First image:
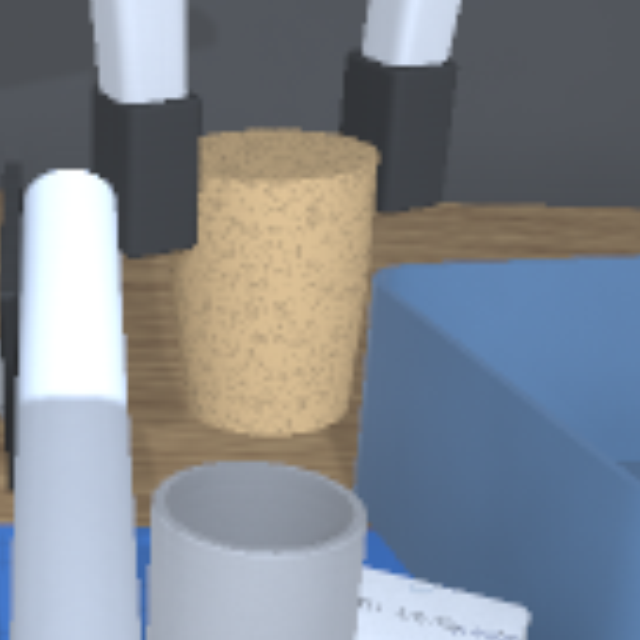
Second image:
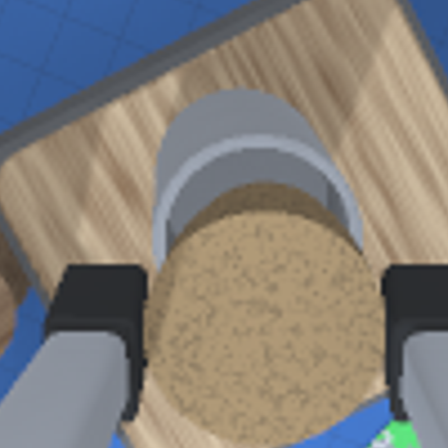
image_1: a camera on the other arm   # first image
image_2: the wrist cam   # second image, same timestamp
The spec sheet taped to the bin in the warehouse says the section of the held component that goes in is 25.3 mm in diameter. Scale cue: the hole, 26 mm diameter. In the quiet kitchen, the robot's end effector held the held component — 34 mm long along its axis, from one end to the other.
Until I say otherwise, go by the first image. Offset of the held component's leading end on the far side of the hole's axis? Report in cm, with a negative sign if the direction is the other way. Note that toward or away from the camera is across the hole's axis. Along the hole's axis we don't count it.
0.00

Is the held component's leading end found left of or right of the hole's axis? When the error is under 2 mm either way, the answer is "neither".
neither

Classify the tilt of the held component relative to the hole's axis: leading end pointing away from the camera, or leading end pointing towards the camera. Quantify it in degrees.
2° away

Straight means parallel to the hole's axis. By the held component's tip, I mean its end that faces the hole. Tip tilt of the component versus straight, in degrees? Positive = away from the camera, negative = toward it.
+2°

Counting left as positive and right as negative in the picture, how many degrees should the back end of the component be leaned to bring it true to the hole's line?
-3°

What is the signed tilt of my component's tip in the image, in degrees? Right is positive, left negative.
3°

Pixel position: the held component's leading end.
(266, 401)

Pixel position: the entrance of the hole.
(258, 504)

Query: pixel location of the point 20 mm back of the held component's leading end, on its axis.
(268, 260)

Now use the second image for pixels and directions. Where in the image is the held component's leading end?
(265, 263)

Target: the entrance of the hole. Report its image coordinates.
(258, 239)

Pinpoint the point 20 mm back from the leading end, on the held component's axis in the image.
(265, 300)

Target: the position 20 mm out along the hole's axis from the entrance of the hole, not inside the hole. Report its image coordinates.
(266, 270)

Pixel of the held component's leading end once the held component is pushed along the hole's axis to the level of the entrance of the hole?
(258, 239)

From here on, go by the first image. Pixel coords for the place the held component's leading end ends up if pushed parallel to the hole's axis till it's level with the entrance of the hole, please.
(259, 504)

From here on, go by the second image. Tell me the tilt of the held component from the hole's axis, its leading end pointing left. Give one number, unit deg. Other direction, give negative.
-3

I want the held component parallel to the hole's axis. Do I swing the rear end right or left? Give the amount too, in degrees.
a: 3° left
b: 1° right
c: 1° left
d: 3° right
d
